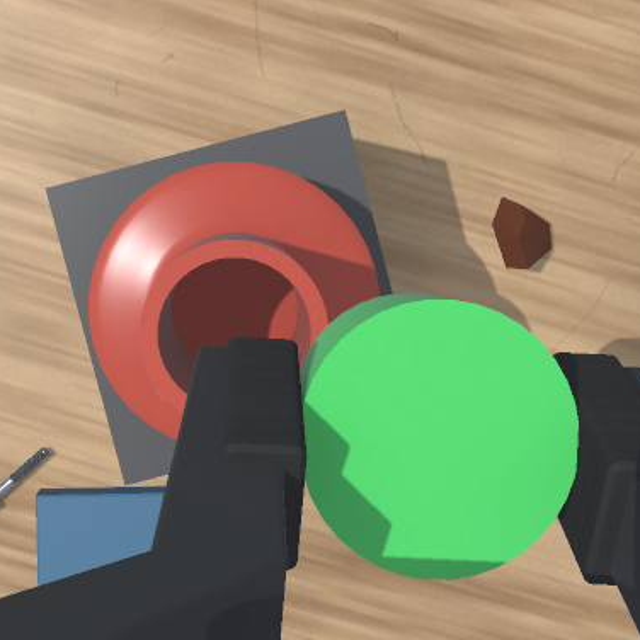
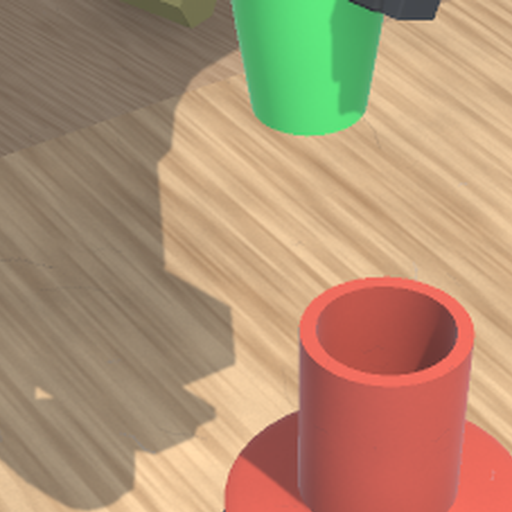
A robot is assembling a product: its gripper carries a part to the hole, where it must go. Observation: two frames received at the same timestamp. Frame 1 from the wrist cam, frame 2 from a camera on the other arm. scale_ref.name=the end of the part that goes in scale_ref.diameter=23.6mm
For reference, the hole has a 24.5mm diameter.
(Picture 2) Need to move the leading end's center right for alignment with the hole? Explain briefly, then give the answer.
Leading end at (309, 103), hole at (386, 329)
Gap along the axis ≈ 35.9 mm
Pushed straight in, it lands at (306, 286)
Its miss has a component of 81.4 px left
Scale that way ≈ 5.73 px/mm
Offset = 81.4 / 5.73 = 14.2 mm
Answer: Yes

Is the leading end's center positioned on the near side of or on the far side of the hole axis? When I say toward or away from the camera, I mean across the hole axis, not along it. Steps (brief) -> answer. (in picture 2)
Leading end at (309, 103), hole at (386, 329)
Gap along the axis ≈ 35.9 mm
Pushed straight in, it lands at (306, 286)
Its miss has a component of 40.3 px to the far side
Scale that way ≈ 3.54 px/mm
Offset = 40.3 / 3.54 = 11.4 mm
Answer: Far side
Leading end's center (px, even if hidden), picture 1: (381, 379)
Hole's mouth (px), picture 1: (234, 334)
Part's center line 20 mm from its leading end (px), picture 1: (410, 409)
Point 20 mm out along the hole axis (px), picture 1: (233, 353)
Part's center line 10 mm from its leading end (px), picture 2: (309, 45)
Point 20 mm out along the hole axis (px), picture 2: (392, 231)
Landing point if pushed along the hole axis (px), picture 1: (348, 338)

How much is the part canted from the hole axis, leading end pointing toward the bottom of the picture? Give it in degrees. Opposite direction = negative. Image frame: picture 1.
1
